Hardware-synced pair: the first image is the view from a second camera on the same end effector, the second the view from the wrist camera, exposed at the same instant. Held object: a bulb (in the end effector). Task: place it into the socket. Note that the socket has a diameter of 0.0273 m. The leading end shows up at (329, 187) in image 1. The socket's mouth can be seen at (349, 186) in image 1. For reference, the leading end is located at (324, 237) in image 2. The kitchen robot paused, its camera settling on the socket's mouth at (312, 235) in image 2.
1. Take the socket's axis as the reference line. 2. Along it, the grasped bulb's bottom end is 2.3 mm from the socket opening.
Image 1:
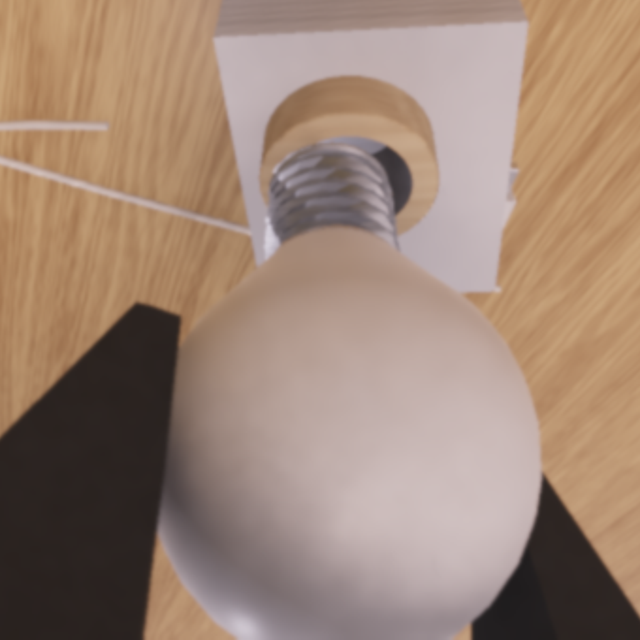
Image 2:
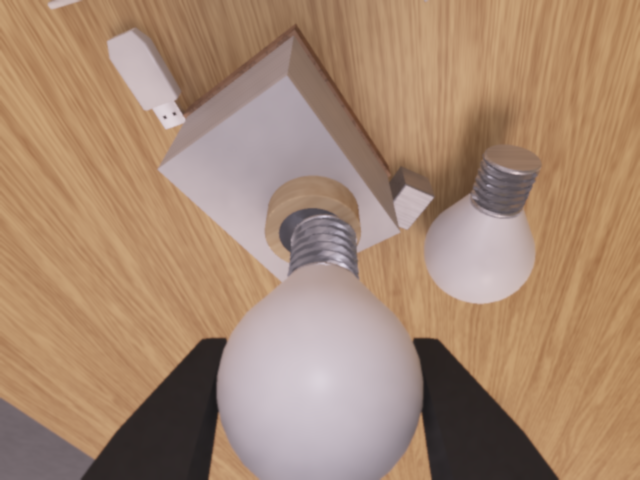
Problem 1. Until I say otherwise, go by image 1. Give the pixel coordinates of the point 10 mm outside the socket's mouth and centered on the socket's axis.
(349, 219)
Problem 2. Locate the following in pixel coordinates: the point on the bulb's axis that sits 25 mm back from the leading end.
(334, 275)
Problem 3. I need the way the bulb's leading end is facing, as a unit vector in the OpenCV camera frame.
[-0.05, -0.65, 0.76]
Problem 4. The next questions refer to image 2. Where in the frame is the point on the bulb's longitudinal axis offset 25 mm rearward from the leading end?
(322, 287)
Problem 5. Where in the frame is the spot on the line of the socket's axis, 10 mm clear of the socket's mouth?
(312, 252)
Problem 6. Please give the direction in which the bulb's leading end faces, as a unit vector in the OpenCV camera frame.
[0.03, -0.70, 0.72]
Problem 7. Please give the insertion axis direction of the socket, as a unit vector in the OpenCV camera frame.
[0.00, -0.67, 0.75]
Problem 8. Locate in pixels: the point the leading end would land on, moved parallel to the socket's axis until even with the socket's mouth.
(324, 233)
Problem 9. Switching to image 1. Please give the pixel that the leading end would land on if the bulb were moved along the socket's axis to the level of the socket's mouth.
(329, 180)
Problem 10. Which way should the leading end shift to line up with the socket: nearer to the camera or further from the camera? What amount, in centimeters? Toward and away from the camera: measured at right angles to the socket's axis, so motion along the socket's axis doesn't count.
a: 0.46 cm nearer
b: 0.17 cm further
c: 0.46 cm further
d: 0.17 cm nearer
b
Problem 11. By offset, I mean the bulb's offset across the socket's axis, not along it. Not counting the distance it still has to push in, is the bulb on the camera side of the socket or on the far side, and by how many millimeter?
On the camera side, 1.7 mm.
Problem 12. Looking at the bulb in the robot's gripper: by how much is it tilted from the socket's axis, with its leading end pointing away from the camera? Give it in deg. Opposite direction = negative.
1.3
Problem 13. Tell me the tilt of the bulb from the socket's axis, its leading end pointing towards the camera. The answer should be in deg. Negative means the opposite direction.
-1.3
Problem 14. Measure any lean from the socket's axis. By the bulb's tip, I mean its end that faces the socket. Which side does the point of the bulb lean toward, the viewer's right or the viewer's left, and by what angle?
The viewer's left, 2.7°
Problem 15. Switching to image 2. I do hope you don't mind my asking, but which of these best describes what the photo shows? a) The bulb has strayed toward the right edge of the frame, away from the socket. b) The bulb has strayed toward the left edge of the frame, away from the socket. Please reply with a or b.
a
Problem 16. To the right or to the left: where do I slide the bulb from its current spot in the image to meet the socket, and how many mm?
To the left, 4.5 mm
